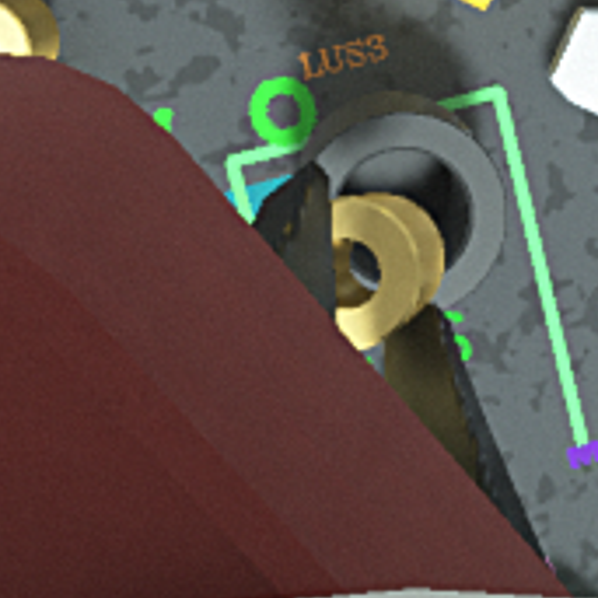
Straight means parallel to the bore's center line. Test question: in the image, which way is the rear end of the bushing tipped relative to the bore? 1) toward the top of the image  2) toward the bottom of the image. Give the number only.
1
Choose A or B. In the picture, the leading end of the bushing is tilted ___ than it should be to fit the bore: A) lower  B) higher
A
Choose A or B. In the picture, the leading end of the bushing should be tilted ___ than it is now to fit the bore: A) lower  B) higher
B
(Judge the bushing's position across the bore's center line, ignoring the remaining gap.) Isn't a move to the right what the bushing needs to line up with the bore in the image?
Yes
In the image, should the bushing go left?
No
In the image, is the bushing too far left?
Yes
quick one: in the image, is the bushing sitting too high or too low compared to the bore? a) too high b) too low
a
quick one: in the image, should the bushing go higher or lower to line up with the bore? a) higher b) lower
b
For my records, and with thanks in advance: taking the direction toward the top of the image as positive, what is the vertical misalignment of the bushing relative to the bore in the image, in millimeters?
+1.7 mm
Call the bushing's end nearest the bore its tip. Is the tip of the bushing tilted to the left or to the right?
The tip is tilted to the right.
